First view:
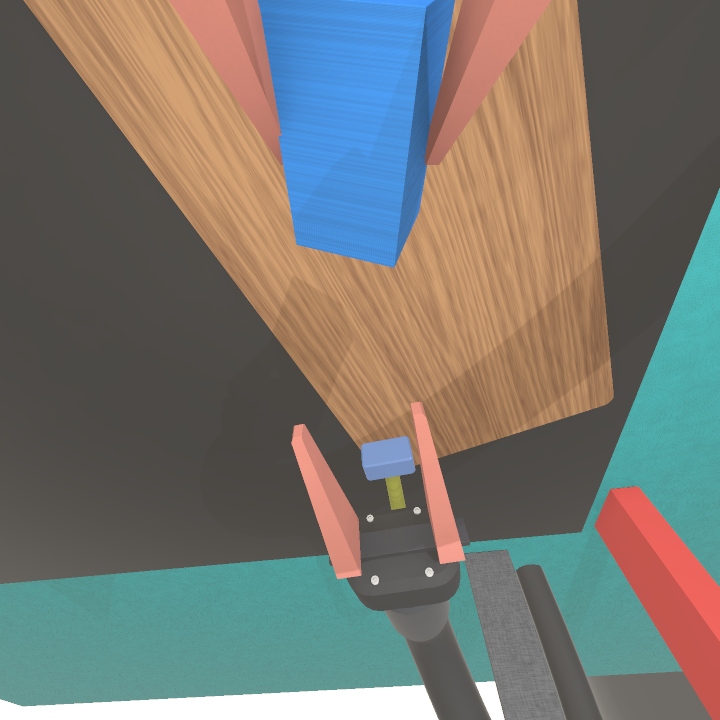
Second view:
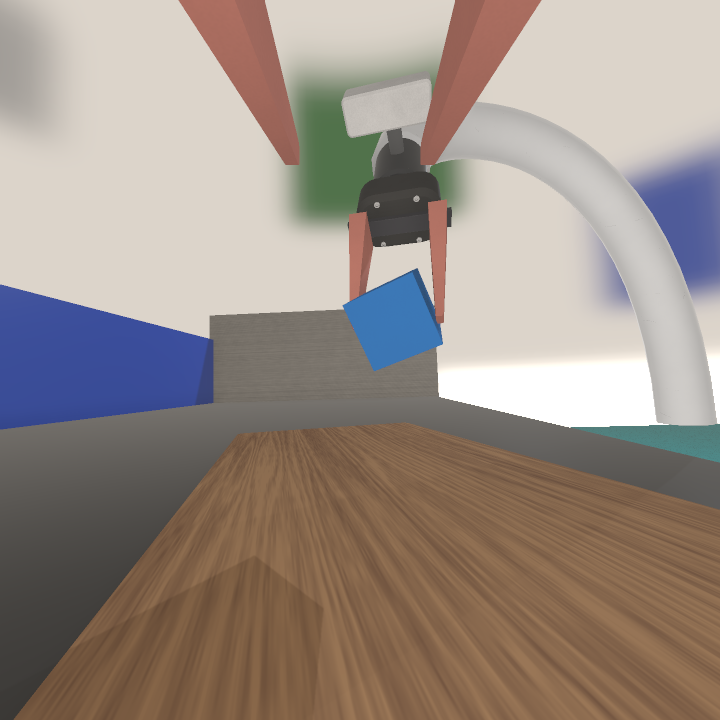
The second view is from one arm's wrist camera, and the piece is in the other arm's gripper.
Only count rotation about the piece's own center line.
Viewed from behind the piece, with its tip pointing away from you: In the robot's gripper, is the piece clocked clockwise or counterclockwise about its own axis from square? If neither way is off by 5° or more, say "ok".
clockwise
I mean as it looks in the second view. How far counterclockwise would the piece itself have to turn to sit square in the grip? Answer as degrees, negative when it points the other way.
-19
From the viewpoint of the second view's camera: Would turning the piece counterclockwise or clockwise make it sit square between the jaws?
clockwise
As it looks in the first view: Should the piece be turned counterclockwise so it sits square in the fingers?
yes
